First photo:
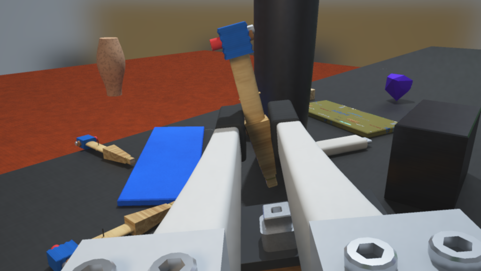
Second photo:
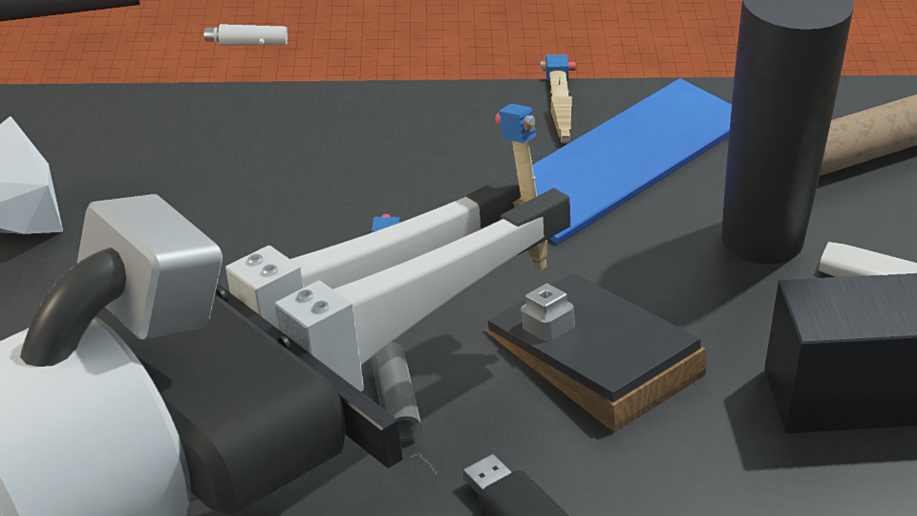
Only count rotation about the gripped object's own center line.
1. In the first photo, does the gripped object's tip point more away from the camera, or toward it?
Away

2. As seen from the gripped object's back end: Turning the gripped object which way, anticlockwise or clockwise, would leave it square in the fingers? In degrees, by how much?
Clockwise, 8.5 degrees

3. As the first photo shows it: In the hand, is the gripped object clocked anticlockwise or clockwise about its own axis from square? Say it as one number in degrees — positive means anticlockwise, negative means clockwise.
+8.5

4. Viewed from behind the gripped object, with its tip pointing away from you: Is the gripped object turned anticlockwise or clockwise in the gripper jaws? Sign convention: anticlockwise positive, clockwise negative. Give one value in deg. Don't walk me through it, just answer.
+8.5
